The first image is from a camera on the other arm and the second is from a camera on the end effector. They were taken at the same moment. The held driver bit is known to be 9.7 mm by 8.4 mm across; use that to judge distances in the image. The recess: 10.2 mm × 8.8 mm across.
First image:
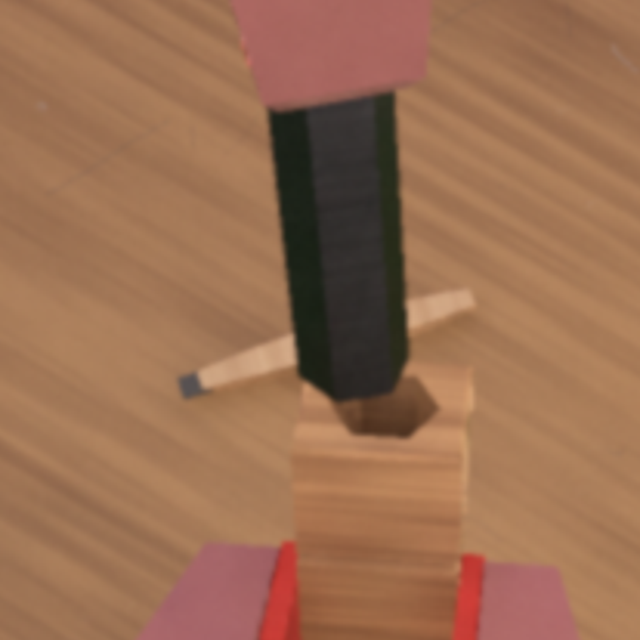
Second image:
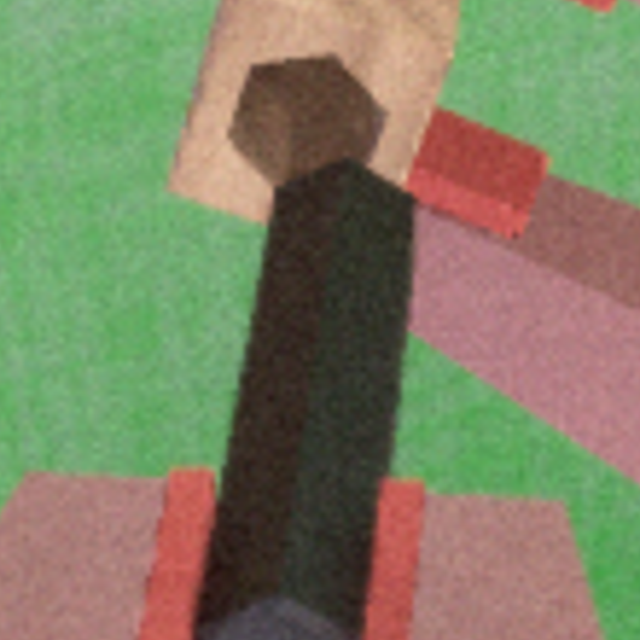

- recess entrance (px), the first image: [384, 405]
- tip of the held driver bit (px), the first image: [354, 372]
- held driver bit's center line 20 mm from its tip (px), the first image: [337, 170]
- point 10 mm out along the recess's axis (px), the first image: [384, 314]
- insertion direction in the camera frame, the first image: [-0.07, 0.69, 0.72]
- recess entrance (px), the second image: [307, 125]
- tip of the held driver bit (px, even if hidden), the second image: [346, 223]
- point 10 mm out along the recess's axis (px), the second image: [292, 197]
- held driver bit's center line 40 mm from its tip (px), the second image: [288, 615]
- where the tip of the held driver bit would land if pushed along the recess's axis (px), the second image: [354, 176]
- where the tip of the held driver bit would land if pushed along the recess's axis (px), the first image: [355, 430]
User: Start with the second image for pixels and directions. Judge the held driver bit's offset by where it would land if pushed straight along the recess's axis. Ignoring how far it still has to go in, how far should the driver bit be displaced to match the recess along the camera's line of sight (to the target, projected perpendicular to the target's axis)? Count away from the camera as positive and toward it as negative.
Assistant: -2.7 mm
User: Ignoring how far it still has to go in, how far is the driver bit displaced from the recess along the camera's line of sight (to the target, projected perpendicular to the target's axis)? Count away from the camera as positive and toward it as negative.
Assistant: +2.7 mm
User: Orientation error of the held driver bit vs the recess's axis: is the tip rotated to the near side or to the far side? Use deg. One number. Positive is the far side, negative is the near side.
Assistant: -3
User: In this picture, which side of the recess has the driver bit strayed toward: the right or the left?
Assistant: It has strayed toward the right.
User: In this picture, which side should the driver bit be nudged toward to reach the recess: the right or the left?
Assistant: It should be nudged toward the left.
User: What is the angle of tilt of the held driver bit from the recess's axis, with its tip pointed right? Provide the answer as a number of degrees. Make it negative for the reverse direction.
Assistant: -1
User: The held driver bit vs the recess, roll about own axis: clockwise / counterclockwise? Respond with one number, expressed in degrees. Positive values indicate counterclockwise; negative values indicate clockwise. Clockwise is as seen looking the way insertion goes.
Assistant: 18
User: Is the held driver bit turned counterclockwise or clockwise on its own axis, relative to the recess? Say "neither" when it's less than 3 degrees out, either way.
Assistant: counterclockwise
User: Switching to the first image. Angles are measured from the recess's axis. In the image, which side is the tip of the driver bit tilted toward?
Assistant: Right
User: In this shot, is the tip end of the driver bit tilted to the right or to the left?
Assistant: It's tilted to the right.
